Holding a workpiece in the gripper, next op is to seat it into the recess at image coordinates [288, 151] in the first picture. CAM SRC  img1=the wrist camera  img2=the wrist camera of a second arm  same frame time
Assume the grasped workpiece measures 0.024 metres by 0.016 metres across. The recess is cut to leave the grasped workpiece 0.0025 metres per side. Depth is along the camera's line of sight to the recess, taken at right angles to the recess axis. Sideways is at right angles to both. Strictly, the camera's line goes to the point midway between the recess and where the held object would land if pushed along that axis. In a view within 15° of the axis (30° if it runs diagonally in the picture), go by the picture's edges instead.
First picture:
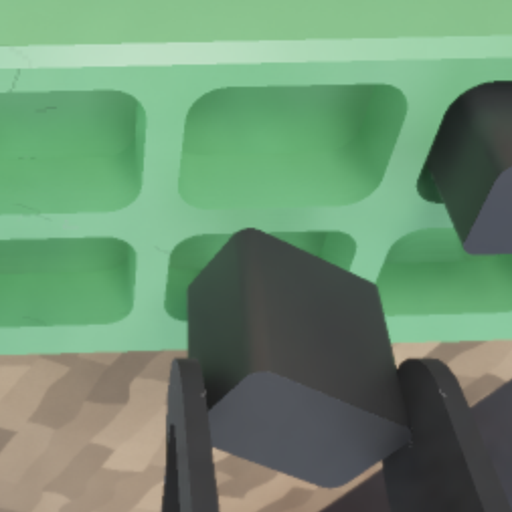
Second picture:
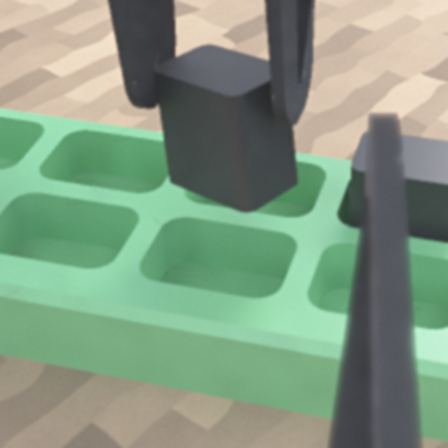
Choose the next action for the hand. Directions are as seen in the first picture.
Swing the workpiece's tail end 4 deg right and 6 deg farther from the camera, pivoting on its leading end. Roll it 27 deg counterclockwise, as seen from its tail end. Shift the workpiece 0.6 cm right and 1.5 cm closer to the camera. Then slide it straight in.

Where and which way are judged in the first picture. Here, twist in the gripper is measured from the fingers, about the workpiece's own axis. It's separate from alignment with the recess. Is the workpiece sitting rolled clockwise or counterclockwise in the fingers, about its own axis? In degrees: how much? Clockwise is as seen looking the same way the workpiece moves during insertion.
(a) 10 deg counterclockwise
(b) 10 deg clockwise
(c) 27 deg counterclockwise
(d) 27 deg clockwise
d
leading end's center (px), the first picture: (281,292)
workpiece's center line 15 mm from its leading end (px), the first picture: (291,372)
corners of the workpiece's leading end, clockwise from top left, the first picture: (244,222), (386,288), (313,352), (179,295)
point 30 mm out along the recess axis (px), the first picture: (336,321)
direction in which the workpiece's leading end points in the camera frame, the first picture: [0.07, -0.74, 0.67]
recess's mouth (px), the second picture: (256,182)
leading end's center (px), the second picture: (233,181)
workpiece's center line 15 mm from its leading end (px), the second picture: (225,114)
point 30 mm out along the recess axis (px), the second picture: (254,63)
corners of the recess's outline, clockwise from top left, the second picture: (208,147), (331,166), (308,221), (177,200)
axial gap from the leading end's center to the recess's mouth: 1.1 cm
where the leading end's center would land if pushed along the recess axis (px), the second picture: (234,226)
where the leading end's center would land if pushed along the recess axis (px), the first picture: (267,235)
